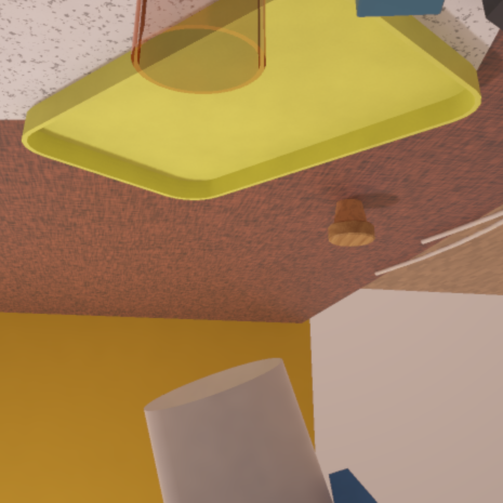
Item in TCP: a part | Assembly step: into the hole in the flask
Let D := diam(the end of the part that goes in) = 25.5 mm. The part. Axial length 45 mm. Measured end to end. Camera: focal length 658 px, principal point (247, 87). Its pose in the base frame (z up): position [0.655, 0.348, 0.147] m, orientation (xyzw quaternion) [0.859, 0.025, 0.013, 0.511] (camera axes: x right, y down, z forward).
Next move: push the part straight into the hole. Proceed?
Not yet. Swing the part's rear end 19 degrees to the left and 11 degrees toward the viewer, pivoting on its leading end. Shift the part 4.9 mm to the left and 1.5 mm away from the viewer. Then guide it straight in.
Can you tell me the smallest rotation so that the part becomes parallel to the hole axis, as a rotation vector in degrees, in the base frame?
[-11, -19, 0]
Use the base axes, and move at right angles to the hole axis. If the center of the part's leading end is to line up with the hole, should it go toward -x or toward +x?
-x
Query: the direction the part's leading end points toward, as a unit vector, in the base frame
[-0.32, 0.19, -0.93]
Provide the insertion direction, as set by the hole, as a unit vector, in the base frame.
[0.00, 0.00, -1.00]
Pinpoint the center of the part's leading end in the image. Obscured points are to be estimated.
(214, 383)
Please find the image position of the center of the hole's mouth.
(198, 62)
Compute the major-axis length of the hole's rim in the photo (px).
123 px
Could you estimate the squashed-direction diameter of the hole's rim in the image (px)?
63 px
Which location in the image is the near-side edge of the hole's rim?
(199, 28)
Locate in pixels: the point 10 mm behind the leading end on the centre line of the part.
(232, 447)
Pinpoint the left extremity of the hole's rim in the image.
(137, 60)
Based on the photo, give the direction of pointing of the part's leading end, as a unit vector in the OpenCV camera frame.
[-0.30, -0.92, 0.26]
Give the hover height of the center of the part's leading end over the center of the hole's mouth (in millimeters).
61.8 mm
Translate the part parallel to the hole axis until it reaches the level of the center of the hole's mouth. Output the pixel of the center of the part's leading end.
(222, 59)
